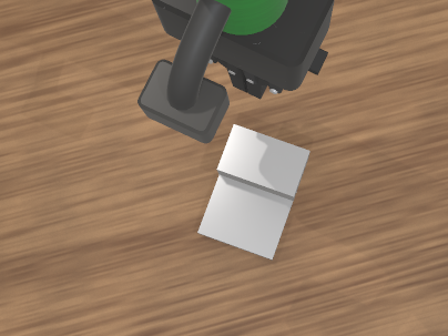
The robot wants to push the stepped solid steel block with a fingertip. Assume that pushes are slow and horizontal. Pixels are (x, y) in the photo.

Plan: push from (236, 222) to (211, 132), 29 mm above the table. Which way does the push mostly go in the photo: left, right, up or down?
up

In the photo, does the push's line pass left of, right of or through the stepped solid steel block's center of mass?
Left of it

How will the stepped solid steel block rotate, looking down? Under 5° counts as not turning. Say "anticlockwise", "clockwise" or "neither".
clockwise
